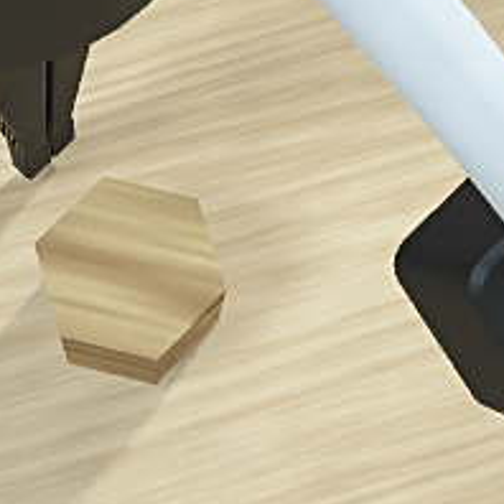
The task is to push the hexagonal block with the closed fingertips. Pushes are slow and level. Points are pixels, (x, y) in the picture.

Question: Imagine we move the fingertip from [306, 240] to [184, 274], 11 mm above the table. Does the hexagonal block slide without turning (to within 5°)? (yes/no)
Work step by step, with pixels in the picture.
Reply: In the picture, it goes mostly left.
The center of mass is at [130, 284]. Projected to the push's height, it's at [130, 289].
The push's line passes through the center of mass.
Pushing left, through the center of mass, slides it with almost no turn.
Answer: yes
